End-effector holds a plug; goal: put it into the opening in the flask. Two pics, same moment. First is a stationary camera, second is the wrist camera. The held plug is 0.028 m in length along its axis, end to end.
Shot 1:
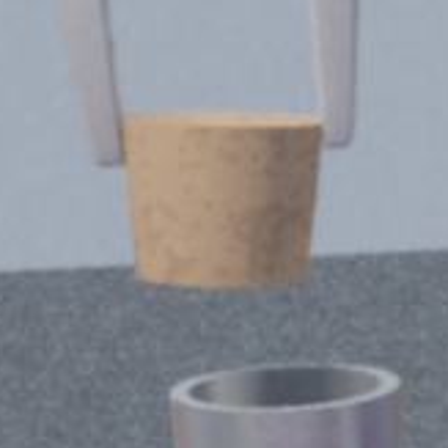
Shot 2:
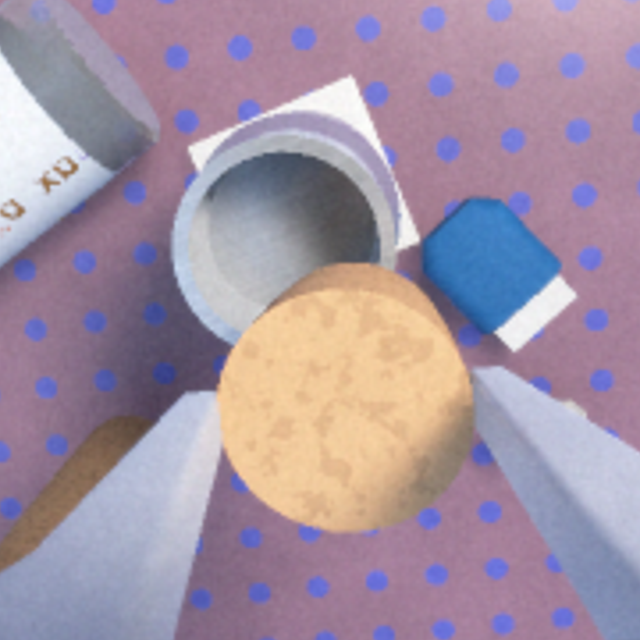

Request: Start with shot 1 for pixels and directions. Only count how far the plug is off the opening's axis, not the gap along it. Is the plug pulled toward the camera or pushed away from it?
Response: pushed
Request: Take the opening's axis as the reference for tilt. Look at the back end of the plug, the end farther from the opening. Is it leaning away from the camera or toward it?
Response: Away
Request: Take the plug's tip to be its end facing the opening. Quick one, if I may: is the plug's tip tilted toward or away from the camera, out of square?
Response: Toward
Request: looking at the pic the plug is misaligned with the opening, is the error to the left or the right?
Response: to the left
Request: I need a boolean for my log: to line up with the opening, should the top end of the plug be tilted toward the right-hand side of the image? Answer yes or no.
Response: no
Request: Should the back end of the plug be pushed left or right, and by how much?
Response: Left, 4°
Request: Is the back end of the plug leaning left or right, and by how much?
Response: Right, 4°
